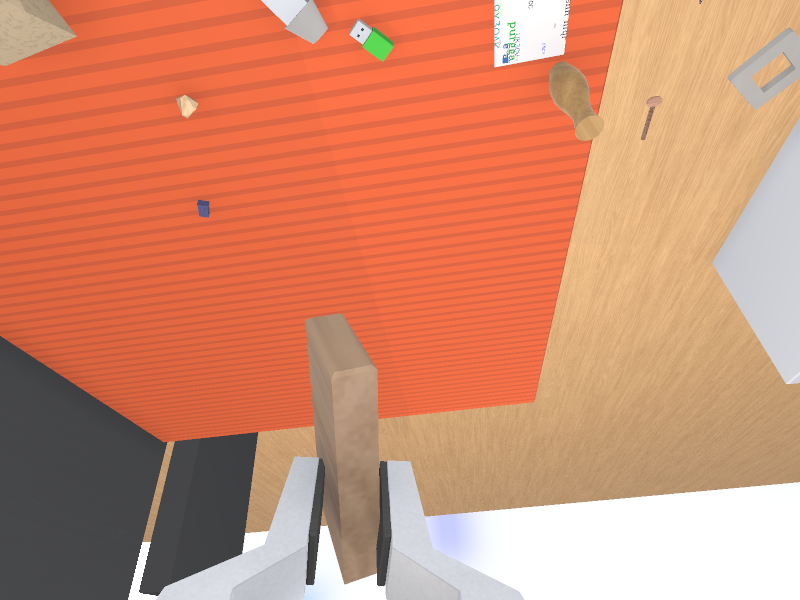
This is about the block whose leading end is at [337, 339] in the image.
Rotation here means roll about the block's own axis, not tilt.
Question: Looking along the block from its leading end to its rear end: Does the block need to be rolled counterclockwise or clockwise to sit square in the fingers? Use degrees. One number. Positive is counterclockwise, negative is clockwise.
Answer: -17
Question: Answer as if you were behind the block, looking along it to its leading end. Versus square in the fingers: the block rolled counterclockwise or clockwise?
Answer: clockwise
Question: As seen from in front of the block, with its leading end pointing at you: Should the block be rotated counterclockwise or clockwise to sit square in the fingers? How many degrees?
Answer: clockwise, 17°
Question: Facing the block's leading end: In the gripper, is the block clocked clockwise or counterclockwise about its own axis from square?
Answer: counterclockwise
